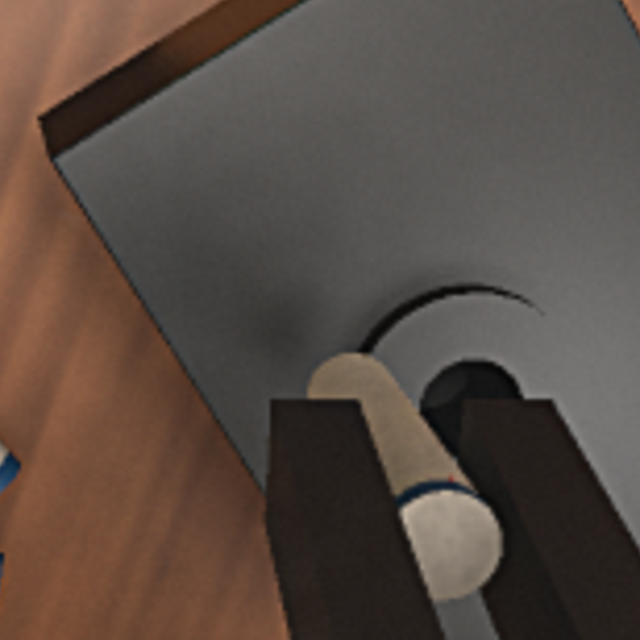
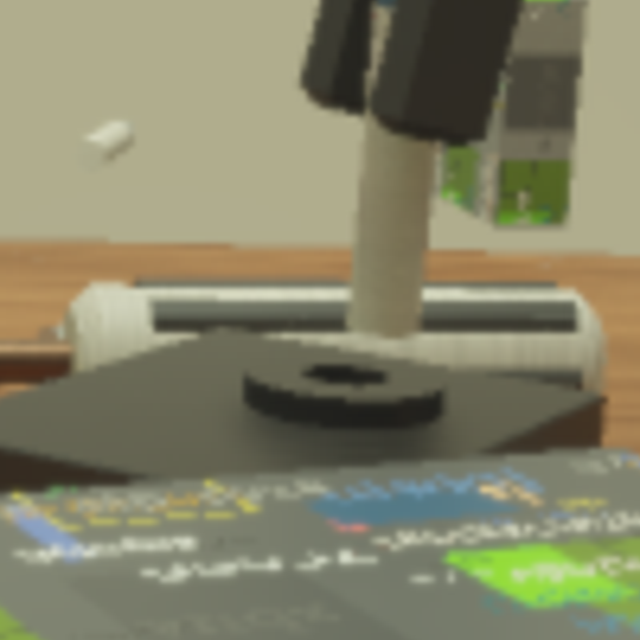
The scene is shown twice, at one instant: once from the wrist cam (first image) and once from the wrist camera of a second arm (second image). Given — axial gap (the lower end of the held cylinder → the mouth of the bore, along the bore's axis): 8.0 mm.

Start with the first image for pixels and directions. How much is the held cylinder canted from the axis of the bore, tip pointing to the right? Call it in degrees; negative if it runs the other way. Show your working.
Tip at (351, 395)
30 mm back along its center line: (427, 520)
If it were straight, that would be at (445, 520)
The difference has a component of 17.7 px to the left
At about 14.77 px/mm, that's 17.7 / 14.77 = 1.2 mm
Its tail end leans asin(1.2 / 30) = 2° that way, so its tip points to the right
Answer: 2
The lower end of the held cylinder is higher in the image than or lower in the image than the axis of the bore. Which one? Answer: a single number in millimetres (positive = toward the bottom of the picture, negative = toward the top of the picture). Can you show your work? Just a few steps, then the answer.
Tip at (351, 395), bore at (471, 410)
Gap along the axis ≈ 8.0 mm
Pushed straight in, it lands at (332, 370)
Its miss has a component of 41.1 px toward the top of the picture
Scale that way ≈ 10.85 px/mm
Offset = 41.1 / 10.85 = 3.8 mm
Answer: -3.8
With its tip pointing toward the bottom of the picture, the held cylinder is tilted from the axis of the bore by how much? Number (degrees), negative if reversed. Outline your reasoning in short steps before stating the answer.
Tip at (351, 395)
30 mm back along its center line: (427, 520)
If it were straight, that would be at (445, 520)
The difference has a component of 0.1 px toward the top of the picture
At about 14.16 px/mm, that's 0.1 / 14.16 = 0.0 mm
Its tail end leans asin(0.0 / 30) = 0° that way
Answer: 0
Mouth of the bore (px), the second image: (345, 375)
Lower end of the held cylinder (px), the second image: (382, 328)
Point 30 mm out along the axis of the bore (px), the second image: (365, 94)
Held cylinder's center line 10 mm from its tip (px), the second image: (391, 232)
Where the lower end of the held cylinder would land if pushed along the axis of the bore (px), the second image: (376, 405)
